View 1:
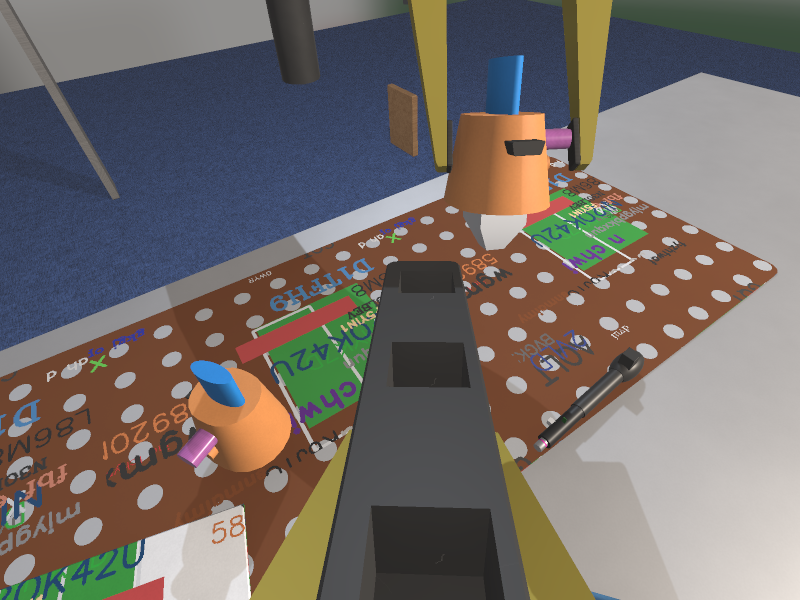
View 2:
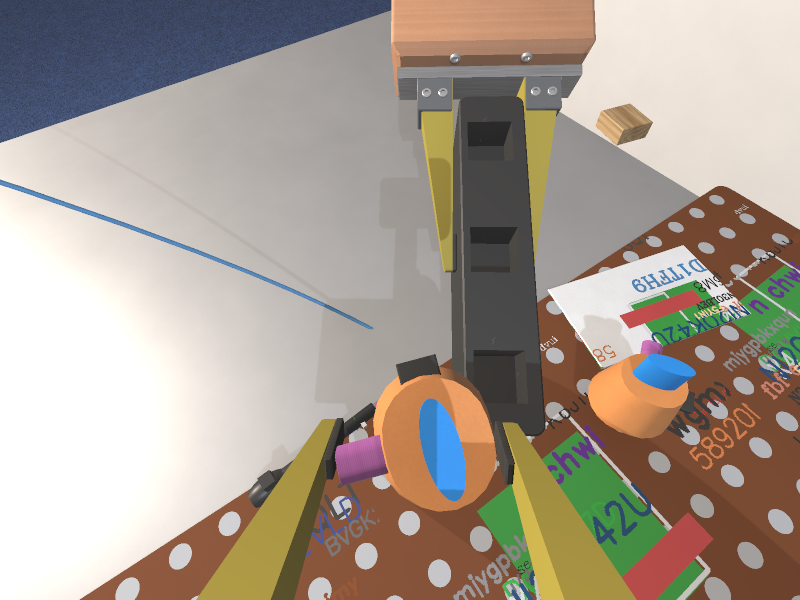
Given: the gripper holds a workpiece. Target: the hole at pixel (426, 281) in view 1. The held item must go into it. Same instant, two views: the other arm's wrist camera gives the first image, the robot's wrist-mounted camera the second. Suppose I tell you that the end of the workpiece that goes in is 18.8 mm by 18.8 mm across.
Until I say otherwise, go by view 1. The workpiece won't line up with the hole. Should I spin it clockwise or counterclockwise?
Spin it 16° clockwise.

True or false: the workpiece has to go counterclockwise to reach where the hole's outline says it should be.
False.

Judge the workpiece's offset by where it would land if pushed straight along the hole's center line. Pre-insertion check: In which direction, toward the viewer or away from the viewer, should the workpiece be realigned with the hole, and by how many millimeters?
Toward the viewer, 23.3 mm

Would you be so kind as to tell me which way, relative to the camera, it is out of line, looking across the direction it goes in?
Away from the camera

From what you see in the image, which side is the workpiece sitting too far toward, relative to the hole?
The right

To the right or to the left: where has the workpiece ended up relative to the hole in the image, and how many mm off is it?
To the right, 24.9 mm

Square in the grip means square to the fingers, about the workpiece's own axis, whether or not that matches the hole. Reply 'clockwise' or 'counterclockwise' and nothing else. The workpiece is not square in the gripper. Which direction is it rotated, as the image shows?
counterclockwise

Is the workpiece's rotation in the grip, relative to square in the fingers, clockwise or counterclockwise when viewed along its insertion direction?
Counterclockwise

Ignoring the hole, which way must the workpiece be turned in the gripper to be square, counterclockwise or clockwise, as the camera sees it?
It must be turned clockwise in the gripper.
